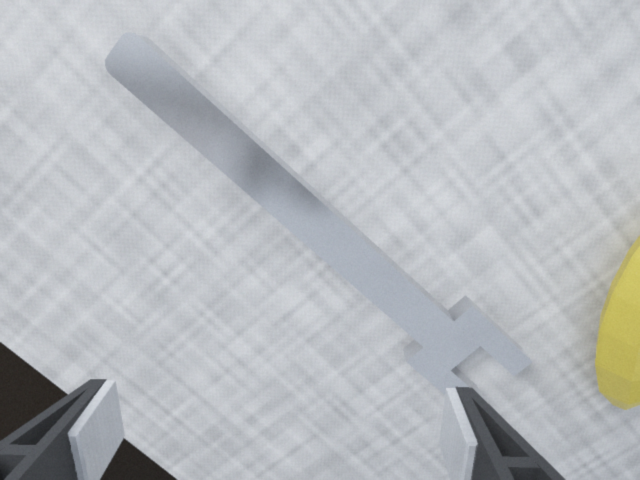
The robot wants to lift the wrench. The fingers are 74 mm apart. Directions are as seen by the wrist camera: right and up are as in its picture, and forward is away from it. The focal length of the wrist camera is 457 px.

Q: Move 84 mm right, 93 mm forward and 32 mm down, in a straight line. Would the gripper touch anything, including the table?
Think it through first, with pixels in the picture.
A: Path of the gripper's tip: (280, 411) to (492, 404)
Height above the table: 120 mm to 41 mm
Nothing is in the way.
Answer: No

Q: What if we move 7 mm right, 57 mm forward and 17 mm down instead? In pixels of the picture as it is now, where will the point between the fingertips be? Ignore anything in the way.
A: (312, 399)

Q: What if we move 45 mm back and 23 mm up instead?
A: (250, 366)

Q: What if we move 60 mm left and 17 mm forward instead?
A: (64, 387)

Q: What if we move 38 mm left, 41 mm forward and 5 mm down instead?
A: (173, 380)

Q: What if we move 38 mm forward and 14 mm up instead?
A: (291, 320)

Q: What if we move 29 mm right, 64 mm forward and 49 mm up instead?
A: (372, 213)
